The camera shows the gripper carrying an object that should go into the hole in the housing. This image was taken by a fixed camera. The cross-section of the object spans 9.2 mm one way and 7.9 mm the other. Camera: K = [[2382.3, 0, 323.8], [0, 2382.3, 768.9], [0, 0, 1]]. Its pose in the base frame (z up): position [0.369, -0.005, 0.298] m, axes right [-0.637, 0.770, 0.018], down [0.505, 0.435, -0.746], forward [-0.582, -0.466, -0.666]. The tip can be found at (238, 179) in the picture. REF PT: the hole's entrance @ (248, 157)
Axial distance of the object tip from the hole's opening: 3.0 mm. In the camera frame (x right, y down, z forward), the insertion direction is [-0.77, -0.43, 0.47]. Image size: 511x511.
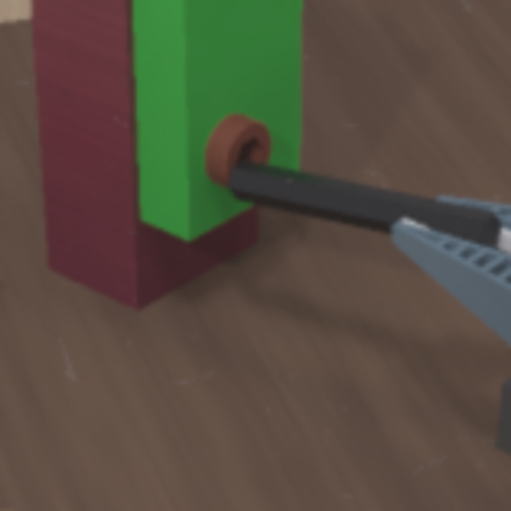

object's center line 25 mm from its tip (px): (328, 198)
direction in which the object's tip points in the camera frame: [-0.81, -0.29, 0.50]
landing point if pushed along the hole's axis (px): (228, 175)
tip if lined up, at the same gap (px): (258, 161)

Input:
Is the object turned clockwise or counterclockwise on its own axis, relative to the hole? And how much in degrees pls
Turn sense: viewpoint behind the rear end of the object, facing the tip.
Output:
Can't tell exactly from this view: somewhere between 16 degrees clockwise and 16 degrees counterclockwise. I'd look again from closer, or from another side.

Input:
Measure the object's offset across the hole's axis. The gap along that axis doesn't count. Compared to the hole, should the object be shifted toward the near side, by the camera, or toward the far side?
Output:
Toward the far side, 5.0 mm.

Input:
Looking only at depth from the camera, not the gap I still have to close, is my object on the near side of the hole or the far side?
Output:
It's on the near side.

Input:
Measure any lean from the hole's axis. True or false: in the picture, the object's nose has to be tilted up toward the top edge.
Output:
True

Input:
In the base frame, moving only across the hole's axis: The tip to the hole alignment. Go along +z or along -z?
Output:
+z

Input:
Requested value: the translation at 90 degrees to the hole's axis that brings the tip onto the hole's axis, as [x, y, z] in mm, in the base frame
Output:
[-7.2, 0.0, 1.6]

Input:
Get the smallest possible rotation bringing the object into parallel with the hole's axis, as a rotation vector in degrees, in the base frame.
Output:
[-7, 0, -5]

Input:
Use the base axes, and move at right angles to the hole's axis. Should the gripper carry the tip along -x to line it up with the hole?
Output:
yes

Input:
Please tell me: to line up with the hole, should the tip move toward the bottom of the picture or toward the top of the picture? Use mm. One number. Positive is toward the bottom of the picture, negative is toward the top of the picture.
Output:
-5.4

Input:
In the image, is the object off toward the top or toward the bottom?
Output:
Bottom

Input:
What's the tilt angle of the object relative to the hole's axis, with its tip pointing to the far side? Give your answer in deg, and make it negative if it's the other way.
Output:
0

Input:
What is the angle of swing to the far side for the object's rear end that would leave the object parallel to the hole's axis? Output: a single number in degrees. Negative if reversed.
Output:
0
